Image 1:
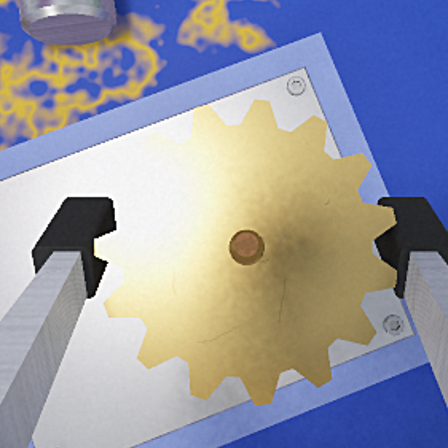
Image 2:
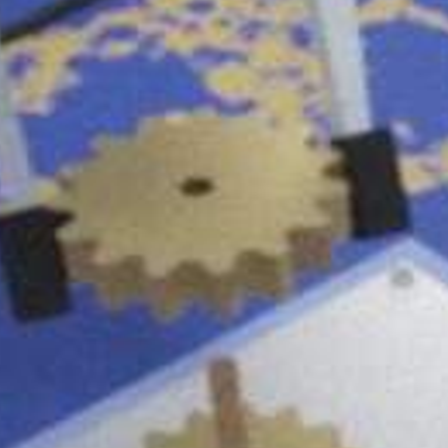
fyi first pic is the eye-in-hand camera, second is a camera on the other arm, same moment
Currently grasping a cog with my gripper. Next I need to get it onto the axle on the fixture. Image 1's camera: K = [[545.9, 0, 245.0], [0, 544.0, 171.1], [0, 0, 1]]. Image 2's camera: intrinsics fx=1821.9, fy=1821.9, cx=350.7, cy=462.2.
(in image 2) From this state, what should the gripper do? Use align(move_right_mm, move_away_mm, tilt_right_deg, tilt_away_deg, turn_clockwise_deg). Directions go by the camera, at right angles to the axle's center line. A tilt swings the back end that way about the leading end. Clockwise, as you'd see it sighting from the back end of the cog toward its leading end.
align(0.0, 0.0, 0, 0, 0)
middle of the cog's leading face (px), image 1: x=246, y=246
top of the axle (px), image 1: x=246, y=244
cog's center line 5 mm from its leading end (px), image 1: x=246, y=247
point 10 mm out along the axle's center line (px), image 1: x=246, y=245
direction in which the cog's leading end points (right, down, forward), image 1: [0.00, 0.12, 0.99]
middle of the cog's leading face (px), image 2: x=203, y=231
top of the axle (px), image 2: x=221, y=366
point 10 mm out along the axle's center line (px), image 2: x=215, y=322
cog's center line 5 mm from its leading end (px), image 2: x=200, y=207
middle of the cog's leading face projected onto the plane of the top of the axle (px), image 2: x=221, y=366
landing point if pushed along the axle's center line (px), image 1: x=246, y=244
